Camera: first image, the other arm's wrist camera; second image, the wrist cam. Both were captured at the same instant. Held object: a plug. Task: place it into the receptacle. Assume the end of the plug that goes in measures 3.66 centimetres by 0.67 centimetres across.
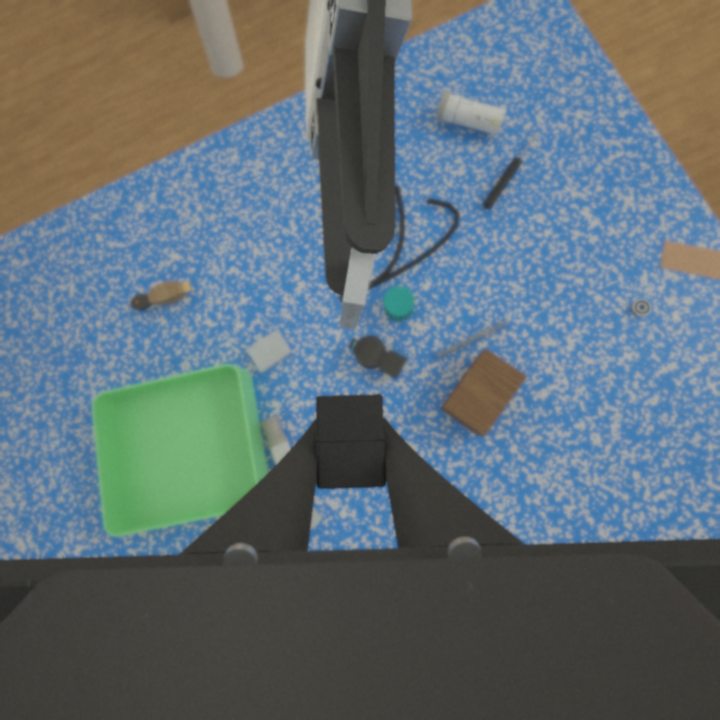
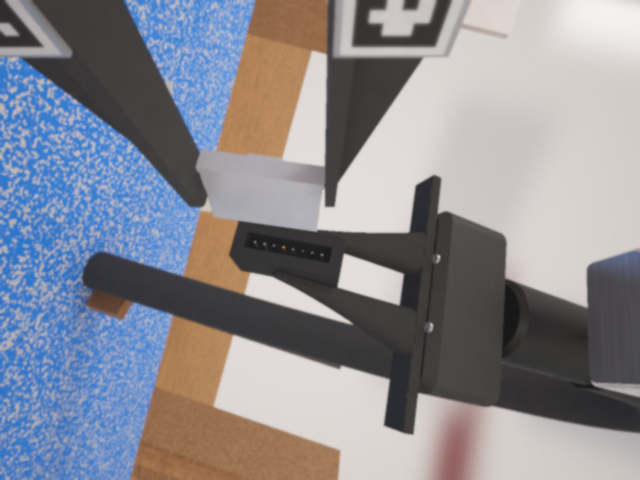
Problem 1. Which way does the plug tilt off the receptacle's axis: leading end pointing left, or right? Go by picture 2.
left

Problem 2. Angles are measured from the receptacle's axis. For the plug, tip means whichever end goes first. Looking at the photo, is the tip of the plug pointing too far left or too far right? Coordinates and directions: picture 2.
It's pointing too far left.

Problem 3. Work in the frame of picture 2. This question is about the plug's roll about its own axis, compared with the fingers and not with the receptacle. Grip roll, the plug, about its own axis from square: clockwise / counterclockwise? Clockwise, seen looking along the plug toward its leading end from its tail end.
clockwise

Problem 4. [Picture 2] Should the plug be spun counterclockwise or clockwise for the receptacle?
Clockwise

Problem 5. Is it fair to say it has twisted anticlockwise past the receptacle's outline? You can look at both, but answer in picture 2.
Yes

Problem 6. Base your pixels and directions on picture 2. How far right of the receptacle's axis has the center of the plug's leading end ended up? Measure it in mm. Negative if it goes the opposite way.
-4.4

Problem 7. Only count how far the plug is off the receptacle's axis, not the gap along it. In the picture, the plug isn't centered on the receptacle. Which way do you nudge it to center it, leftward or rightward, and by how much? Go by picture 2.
Rightward, 4.4 mm

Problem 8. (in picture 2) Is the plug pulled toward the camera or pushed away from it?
pushed

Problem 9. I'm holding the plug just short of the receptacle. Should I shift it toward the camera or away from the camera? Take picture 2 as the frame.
I should shift it toward the camera.

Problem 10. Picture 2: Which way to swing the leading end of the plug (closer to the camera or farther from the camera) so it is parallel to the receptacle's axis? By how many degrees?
9° farther

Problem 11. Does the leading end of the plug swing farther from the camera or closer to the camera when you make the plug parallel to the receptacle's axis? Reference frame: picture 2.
farther

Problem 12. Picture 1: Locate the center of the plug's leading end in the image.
[349, 317]

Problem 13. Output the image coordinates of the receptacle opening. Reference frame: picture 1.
[349, 401]

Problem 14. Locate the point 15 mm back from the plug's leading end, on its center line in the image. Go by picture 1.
[356, 276]

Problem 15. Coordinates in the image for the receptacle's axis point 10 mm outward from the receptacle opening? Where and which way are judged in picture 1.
[348, 370]

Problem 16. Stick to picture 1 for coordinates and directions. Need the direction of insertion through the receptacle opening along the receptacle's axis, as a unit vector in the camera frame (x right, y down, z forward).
[0.03, 0.98, -0.18]

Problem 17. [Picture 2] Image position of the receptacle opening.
[288, 247]

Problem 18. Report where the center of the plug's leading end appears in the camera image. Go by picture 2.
[267, 216]

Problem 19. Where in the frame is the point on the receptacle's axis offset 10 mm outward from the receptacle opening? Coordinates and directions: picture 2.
[286, 239]

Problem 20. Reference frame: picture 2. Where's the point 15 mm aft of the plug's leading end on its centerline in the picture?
[264, 191]

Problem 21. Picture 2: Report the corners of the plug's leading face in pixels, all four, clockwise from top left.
[218, 202], [319, 216], [316, 232], [214, 217]

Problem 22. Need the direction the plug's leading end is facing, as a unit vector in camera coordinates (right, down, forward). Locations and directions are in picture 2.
[-0.06, 0.49, 0.87]

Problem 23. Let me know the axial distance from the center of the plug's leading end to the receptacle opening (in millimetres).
29.2

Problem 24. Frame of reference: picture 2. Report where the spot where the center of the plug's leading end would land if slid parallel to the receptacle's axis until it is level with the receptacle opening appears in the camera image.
[275, 242]

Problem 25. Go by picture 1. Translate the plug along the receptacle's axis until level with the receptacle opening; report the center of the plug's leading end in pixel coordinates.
[352, 402]

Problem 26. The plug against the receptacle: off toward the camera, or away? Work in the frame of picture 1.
away
